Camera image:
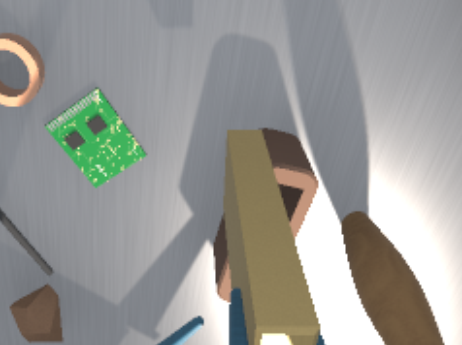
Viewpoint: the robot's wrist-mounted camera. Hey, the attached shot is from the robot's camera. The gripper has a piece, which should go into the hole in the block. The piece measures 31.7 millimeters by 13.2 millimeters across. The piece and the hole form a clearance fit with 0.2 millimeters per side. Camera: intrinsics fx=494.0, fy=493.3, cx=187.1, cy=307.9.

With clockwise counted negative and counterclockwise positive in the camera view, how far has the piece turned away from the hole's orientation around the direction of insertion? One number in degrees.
+13°
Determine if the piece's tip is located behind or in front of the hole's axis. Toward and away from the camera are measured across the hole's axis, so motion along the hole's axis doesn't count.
in front
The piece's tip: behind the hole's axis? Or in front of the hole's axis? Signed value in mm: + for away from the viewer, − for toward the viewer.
-33.4
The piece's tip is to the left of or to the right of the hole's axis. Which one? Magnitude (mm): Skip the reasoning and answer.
9.8 mm left
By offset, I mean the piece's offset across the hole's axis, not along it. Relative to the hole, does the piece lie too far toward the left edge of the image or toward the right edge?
It lies too far toward the left edge.
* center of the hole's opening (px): (276, 217)
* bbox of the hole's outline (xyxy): [251, 182, 304, 248]
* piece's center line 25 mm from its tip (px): (246, 196)
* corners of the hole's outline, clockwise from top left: (274, 182), (304, 189), (278, 248), (251, 243)
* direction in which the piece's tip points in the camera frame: [0.01, -0.63, 0.77]
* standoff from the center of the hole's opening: 11.3 mm
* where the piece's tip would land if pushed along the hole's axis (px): (239, 156)
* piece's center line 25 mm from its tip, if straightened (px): (246, 197)
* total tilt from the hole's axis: 1 deg
